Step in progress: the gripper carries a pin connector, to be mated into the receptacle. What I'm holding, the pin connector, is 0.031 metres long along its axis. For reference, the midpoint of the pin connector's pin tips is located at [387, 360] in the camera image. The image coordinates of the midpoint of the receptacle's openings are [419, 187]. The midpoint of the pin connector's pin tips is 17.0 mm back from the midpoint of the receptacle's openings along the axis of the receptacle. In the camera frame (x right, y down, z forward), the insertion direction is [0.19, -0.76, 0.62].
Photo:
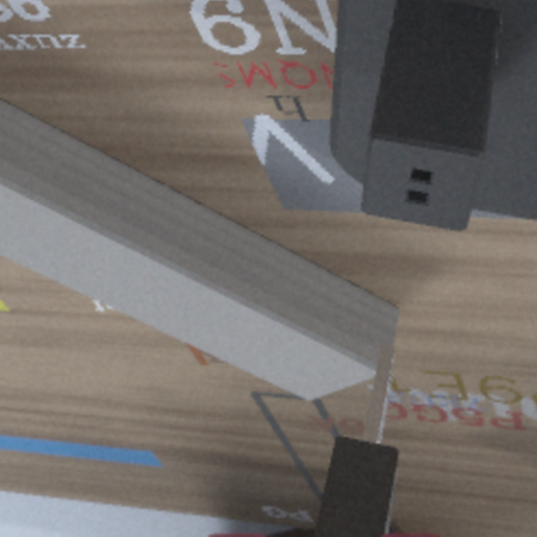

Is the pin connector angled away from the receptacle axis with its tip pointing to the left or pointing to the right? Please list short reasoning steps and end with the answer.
Tip at [387, 360]
10 mm back along its center line: [362, 486]
If it were straight, that would be at [365, 491]
The difference has a component of 4.1 px to the left
At about 14.11 px/mm, that's 4.1 / 14.11 = 0.3 mm
Its tail end leans asin(0.3 / 10) = 2° that way, so its tip points to the right
Final answer: Right
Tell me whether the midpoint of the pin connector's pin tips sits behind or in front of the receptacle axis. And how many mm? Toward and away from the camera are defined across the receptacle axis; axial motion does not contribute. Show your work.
Tip at [387, 360], receptacle at [419, 187]
Gap along the axis ≈ 17.0 mm
Pushed straight in, it lands at [418, 174]
Its miss has a component of 12.4 px toward the viewer
Scale that way ≈ 6.19 px/mm
Offset = 12.4 / 6.19 = 2.0 mm
Final answer: In front, 2.0 mm
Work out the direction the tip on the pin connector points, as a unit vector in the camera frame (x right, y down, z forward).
[0.21, -0.70, 0.68]
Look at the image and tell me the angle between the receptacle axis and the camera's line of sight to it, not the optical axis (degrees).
58°
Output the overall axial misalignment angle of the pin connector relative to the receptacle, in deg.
5°
